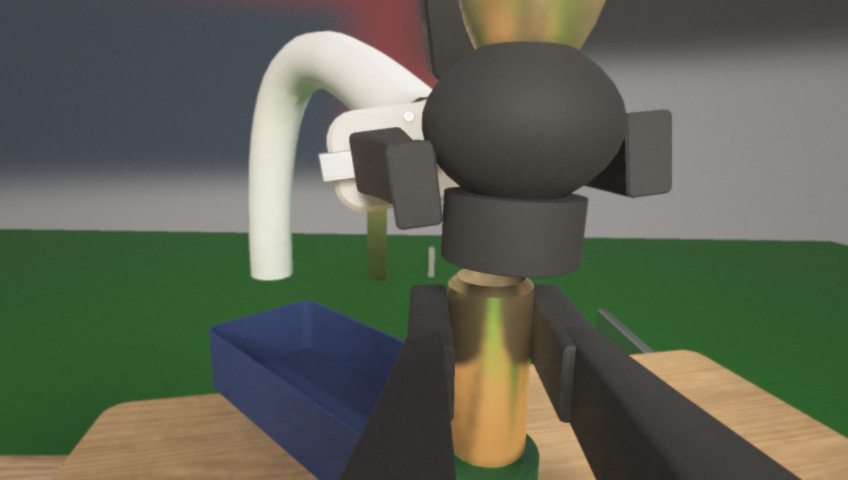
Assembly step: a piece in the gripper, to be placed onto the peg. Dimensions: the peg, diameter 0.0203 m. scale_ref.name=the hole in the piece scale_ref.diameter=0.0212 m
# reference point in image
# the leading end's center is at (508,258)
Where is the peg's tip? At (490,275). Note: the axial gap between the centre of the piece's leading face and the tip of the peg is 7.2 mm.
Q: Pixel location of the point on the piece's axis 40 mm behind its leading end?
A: (525,57)
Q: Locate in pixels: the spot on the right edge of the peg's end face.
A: (525,277)
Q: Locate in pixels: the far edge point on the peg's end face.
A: (491,266)
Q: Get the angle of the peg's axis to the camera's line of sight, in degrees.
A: 73°
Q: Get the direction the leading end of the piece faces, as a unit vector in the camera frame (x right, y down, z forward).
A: [-0.04, 0.98, 0.21]
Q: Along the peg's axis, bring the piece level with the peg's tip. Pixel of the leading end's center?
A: (507,290)
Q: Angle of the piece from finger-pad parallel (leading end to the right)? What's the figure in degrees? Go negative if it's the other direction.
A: -10
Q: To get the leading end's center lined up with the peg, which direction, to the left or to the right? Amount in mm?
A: left, 3.8 mm
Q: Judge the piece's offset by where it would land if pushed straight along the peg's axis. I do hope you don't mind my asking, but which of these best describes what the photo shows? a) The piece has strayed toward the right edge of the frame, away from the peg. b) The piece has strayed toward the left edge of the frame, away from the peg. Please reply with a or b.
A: a
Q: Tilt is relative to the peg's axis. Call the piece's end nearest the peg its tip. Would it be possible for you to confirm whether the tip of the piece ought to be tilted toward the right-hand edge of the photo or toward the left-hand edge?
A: It ought to be tilted toward the right-hand edge.
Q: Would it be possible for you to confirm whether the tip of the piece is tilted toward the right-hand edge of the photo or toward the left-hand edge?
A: It is tilted toward the left-hand edge.
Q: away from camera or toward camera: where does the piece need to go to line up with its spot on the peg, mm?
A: away from camera, 10.2 mm
